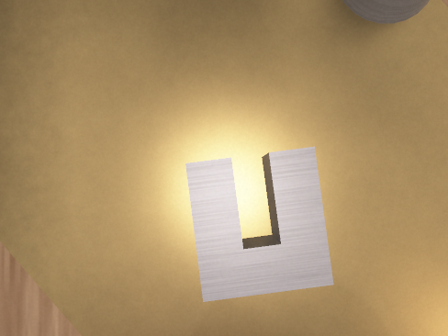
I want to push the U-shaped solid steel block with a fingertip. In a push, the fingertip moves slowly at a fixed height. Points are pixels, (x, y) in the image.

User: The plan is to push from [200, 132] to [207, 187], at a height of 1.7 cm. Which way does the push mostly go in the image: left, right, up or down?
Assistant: down

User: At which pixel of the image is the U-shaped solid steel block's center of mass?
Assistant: [256, 225]

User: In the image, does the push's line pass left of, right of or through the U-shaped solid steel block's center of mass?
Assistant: Left of it

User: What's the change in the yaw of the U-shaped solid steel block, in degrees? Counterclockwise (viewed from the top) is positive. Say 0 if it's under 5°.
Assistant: 12
